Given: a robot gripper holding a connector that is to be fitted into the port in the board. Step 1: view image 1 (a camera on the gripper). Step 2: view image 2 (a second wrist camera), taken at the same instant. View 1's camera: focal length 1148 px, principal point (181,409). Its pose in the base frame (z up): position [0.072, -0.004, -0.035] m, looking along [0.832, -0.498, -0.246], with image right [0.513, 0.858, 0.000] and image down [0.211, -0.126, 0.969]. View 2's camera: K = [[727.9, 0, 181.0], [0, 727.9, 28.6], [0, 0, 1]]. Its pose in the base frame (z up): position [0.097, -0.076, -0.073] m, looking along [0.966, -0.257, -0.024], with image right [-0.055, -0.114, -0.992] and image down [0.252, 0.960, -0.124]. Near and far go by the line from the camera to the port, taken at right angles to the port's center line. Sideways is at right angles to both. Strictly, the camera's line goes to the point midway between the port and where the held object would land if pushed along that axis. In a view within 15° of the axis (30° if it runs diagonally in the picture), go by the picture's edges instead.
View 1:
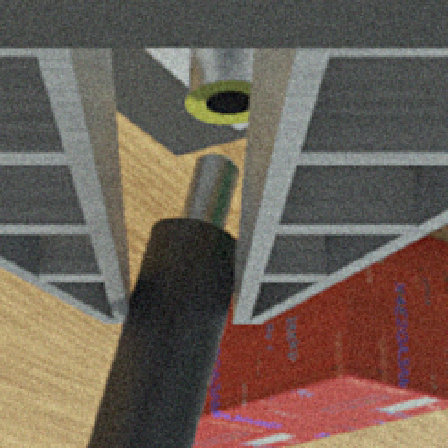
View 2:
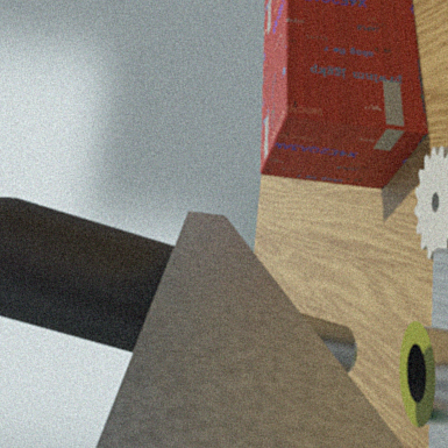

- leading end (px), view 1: (219,162)
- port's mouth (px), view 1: (229,102)
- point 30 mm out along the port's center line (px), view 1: (232,339)
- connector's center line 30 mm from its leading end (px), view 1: (155,391)
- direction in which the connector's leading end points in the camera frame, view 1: [0.25, -0.92, 0.31]
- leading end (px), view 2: (348,354)
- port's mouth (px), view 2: (416,372)
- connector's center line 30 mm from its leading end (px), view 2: (87,278)
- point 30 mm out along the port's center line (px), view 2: (144,341)
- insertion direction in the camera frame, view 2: [0.99, 0.12, 0.02]
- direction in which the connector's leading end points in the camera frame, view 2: [0.93, 0.33, 0.16]
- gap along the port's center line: 7.8 mm
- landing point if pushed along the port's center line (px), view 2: (418,362)
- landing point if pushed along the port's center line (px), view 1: (218,103)

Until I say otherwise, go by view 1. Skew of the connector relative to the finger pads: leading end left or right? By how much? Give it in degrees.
right, 14°

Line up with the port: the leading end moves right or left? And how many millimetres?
right, 1.3 mm

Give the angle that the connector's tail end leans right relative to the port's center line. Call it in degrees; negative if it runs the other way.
-14

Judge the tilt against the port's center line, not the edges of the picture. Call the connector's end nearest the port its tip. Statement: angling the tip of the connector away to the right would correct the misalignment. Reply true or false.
false

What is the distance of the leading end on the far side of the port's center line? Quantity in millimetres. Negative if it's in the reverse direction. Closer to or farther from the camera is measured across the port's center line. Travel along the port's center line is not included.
0.0

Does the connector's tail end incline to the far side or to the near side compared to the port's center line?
near side

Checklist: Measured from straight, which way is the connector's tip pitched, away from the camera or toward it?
The tip is pitched 5° away from the camera.

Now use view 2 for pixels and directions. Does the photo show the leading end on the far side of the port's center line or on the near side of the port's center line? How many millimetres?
near side, 0.8 mm
